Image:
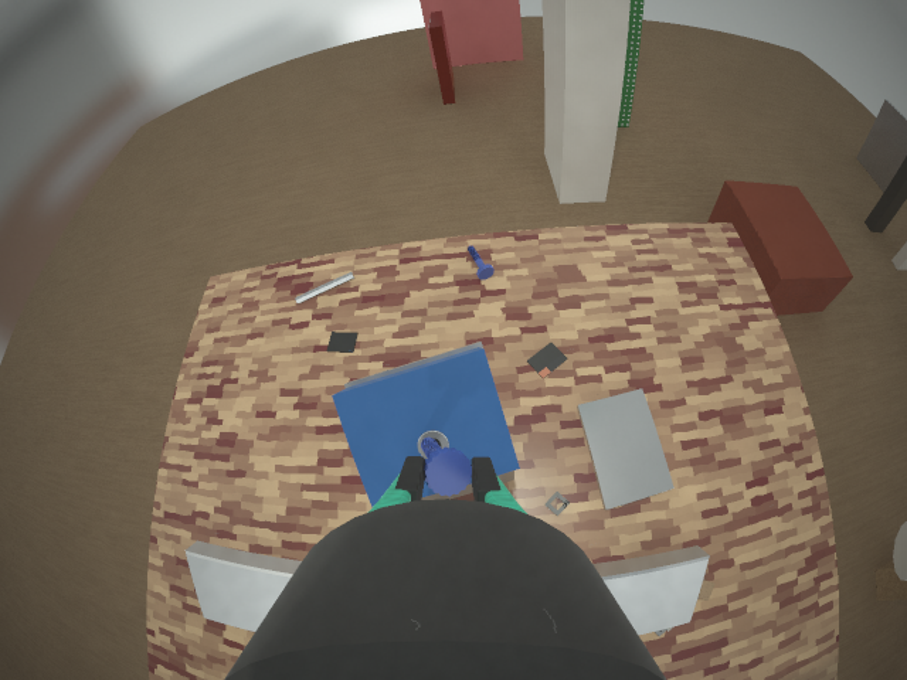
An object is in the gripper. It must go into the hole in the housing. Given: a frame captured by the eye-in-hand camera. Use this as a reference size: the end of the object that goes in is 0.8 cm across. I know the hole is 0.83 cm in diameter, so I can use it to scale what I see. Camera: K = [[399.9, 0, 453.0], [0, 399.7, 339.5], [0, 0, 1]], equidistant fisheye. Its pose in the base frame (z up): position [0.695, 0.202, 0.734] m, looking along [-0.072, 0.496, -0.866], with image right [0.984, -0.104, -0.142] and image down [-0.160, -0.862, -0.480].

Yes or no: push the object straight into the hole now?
No. Swing the object's back end 14° left, pivoting on its leading end. Shift the object 0.0024 m right and 0.0014 m away from the camera. Then slide it straight in.

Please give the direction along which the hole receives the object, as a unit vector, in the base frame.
[-0.08, 0.50, -0.86]

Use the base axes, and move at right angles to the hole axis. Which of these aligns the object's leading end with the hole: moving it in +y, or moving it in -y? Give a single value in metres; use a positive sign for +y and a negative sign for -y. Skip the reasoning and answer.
-0.0018

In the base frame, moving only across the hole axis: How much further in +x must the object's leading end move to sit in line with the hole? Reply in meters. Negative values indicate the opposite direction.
0.0018

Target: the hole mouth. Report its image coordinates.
(433, 446)

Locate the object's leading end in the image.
(428, 444)

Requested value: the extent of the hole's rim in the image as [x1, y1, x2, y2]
[424, 438, 441, 453]

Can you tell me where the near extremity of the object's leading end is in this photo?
(429, 437)

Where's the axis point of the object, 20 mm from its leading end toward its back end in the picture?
(436, 456)

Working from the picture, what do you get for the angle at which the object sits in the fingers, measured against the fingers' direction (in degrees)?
14

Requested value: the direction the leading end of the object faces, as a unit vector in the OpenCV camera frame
[-0.25, -0.02, 0.97]

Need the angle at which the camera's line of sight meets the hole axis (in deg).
16

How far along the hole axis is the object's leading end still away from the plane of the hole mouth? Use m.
Can't tell exactly from this far: roughly 0.0000 to 0.0160 m. A closer look would help.

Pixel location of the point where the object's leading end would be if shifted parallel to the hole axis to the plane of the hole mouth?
(428, 442)
